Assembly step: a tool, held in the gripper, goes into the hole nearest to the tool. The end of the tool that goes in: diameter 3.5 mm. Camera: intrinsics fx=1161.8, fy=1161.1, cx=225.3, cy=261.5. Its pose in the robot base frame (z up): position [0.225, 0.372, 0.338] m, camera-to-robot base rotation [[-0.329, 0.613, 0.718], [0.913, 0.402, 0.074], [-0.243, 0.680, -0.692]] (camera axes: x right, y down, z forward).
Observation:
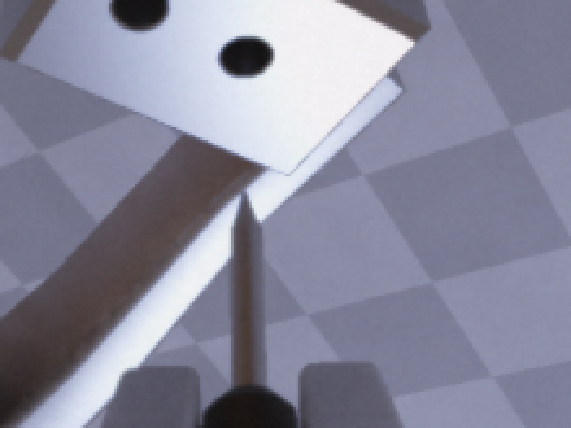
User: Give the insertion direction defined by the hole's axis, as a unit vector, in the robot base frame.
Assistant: [0.01, -0.34, -0.94]
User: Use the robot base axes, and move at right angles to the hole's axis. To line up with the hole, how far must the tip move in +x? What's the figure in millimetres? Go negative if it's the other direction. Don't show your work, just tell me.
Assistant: -2.3
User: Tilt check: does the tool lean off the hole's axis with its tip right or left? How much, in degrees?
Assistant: 4.5 deg right
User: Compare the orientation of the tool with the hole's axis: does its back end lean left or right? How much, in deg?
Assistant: 4.5 deg left
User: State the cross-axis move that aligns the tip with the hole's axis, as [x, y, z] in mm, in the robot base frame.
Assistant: [-2.3, 1.1, -0.4]
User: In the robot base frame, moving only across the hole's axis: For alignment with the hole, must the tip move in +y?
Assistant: Yes
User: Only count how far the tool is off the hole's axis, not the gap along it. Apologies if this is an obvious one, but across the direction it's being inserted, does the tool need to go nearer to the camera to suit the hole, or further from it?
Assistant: nearer
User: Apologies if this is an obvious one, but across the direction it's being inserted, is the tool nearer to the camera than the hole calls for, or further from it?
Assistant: further
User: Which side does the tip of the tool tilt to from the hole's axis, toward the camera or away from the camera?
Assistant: Toward
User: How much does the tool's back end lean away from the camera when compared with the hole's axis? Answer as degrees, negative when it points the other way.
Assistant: 3.9
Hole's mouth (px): (246, 57)
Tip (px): (244, 192)
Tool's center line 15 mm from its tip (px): (247, 309)
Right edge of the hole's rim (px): (272, 54)
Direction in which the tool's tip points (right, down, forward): [-0.01, -0.82, 0.57]
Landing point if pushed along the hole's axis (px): (229, 70)
